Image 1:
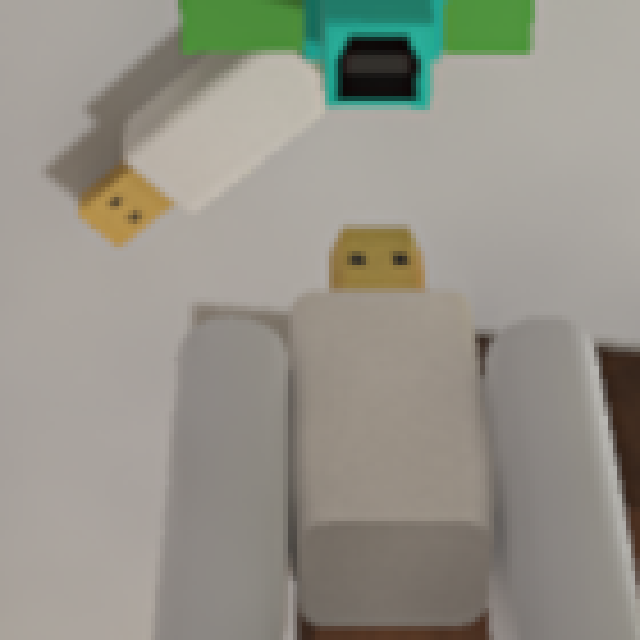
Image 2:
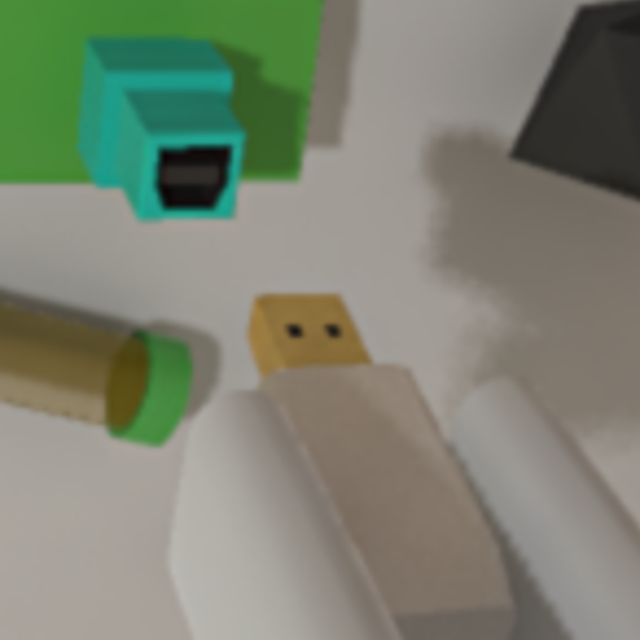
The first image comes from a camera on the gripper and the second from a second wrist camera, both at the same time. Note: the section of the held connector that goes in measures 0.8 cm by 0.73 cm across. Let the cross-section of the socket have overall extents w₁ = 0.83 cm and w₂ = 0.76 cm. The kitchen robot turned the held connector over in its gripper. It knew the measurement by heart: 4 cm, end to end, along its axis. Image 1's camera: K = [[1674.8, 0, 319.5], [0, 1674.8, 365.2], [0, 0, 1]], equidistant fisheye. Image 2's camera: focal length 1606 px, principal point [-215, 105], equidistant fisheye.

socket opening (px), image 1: [378, 67]
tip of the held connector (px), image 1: [375, 262]
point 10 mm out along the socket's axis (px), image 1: [381, 122]
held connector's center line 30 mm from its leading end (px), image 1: [389, 483]
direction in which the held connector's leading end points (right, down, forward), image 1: [0.00, -0.57, 0.82]
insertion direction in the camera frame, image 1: [0.00, -0.66, 0.75]
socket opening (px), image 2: [192, 178]
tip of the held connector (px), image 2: [289, 325]
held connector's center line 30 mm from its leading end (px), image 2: [389, 560]
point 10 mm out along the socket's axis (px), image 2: [216, 219]
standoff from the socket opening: 32 mm
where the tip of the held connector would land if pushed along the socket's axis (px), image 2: [202, 178]
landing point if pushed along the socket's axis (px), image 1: [367, 68]
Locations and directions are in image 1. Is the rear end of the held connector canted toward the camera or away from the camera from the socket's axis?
toward
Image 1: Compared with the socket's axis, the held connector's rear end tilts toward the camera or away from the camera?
toward
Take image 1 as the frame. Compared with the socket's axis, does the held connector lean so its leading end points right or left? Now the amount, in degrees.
left, 1°
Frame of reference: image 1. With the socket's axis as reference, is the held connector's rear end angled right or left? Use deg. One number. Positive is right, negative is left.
1
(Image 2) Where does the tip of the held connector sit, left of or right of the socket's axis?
right
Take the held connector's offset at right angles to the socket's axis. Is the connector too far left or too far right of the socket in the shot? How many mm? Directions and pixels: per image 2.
Right, 1 mm
